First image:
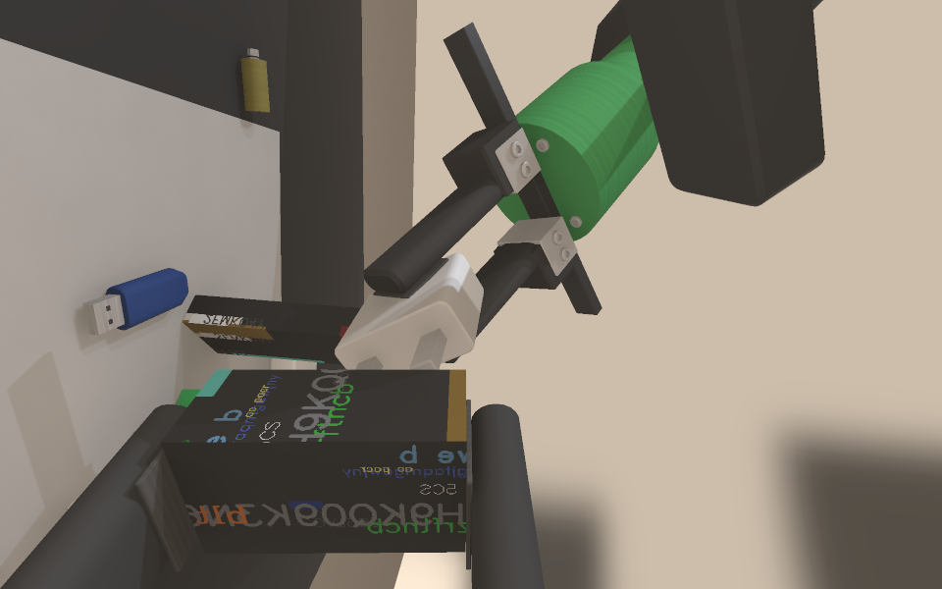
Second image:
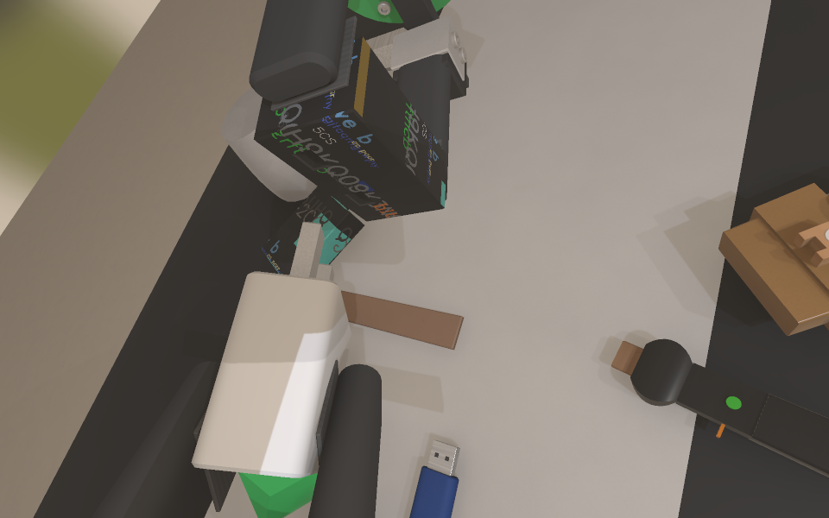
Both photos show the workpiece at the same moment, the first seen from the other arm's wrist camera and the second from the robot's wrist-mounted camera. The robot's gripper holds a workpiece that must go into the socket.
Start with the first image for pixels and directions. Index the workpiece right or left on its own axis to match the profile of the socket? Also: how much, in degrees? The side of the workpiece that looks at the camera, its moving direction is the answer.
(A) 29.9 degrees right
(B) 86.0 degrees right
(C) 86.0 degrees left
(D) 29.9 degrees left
A

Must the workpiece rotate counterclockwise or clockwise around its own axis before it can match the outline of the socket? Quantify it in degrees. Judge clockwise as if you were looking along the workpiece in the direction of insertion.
29.9 degrees counterclockwise

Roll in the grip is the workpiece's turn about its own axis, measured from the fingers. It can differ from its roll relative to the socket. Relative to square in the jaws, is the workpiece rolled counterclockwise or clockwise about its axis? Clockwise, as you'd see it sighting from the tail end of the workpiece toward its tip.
clockwise

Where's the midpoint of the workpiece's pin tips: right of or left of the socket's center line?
right

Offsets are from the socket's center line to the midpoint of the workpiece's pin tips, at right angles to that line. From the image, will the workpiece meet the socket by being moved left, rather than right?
Yes

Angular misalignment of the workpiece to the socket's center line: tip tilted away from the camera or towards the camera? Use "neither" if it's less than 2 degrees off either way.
away

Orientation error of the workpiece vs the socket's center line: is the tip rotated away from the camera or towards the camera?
away

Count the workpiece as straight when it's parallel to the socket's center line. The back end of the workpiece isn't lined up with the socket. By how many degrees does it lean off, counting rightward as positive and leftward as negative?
+6.6°

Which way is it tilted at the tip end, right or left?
left
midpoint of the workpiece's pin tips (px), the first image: [388, 384]
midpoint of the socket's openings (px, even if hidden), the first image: [360, 445]
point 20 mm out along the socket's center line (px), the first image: [375, 386]
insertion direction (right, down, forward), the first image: [0.01, 0.46, -0.89]
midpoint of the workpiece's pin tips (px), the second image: [320, 250]
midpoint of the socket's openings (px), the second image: [338, 181]
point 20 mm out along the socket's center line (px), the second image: [329, 249]
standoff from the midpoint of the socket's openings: 21 mm
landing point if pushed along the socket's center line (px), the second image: [331, 176]
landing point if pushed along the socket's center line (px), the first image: [374, 445]
